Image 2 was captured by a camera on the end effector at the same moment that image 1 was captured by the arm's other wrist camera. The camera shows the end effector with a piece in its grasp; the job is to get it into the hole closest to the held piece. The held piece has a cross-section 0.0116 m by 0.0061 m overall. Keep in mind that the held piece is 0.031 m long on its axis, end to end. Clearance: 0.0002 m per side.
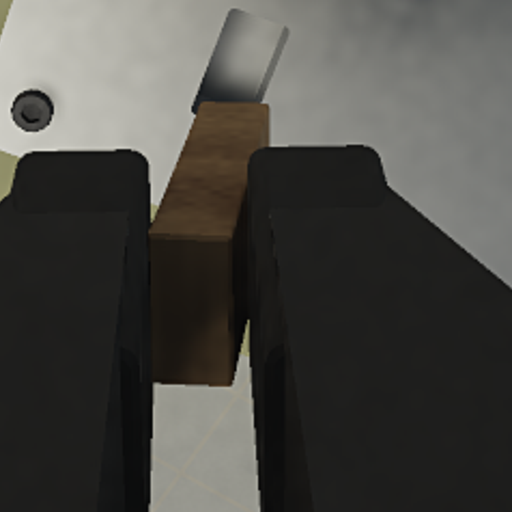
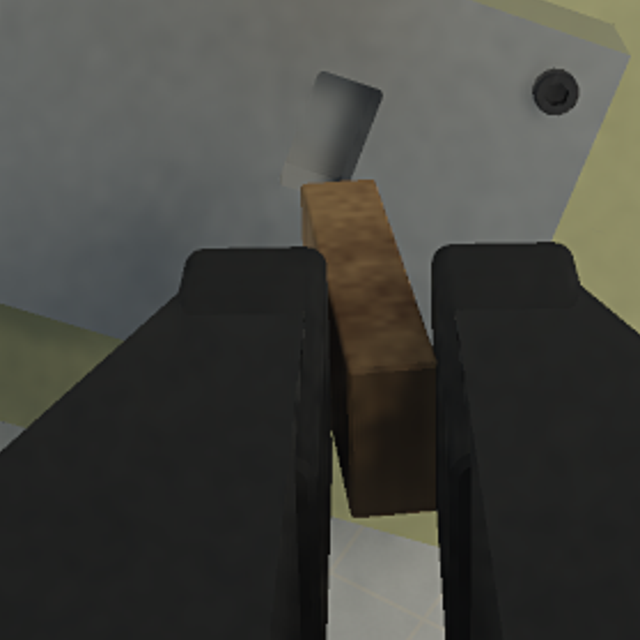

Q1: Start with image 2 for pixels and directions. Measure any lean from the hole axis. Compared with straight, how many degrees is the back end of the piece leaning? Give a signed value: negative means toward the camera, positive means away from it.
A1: +2°
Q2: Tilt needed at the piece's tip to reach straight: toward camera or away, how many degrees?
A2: Away, 2°
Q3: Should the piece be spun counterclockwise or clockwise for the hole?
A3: Clockwise
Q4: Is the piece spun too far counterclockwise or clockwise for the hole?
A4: Counterclockwise
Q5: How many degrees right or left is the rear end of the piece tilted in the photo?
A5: 5° right.
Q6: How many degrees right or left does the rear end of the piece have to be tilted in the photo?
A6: 5° left.
